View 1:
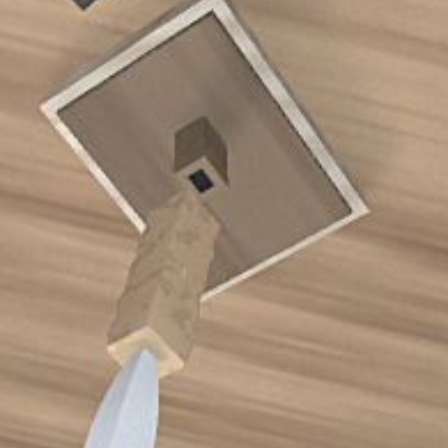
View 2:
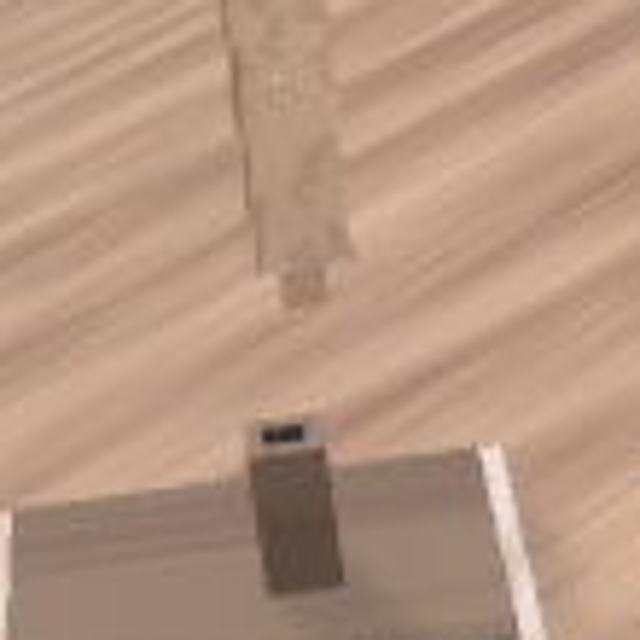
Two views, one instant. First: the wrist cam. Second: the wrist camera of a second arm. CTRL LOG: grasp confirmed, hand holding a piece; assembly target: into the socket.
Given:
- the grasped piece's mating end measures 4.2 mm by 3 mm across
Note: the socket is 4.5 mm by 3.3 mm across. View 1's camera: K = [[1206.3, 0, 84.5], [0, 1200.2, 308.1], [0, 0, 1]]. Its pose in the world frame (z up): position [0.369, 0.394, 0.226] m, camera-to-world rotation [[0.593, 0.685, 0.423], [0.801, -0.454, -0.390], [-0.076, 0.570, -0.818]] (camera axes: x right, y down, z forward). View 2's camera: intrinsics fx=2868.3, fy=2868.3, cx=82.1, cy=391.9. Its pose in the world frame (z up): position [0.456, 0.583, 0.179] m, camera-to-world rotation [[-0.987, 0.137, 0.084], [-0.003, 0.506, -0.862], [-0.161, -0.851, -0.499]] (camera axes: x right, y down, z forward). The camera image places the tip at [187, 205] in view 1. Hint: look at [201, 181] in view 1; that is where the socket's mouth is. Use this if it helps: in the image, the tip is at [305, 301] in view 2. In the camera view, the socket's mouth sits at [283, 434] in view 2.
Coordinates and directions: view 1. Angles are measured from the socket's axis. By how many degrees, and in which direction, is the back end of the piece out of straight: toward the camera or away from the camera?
4°, away from the camera
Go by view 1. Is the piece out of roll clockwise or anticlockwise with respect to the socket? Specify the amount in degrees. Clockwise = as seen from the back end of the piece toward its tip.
Can't tell exactly from this view: probably between 7° clockwise and 20° anticlockwise. A closer look or another angle would help.
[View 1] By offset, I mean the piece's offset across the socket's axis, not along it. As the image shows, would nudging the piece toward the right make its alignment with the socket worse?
No
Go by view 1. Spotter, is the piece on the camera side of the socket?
Yes
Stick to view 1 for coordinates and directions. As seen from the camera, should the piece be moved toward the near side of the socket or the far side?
far
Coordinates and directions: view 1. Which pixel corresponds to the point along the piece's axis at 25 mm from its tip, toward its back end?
[163, 292]
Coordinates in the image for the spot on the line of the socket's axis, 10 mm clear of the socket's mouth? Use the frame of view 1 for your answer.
[201, 207]
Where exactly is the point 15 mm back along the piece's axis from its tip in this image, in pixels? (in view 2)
[289, 156]
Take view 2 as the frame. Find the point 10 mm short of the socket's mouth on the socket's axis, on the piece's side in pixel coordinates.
[271, 350]
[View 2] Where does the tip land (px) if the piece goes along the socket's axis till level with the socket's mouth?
[323, 428]
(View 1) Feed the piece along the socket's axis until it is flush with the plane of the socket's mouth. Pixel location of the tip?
[188, 165]
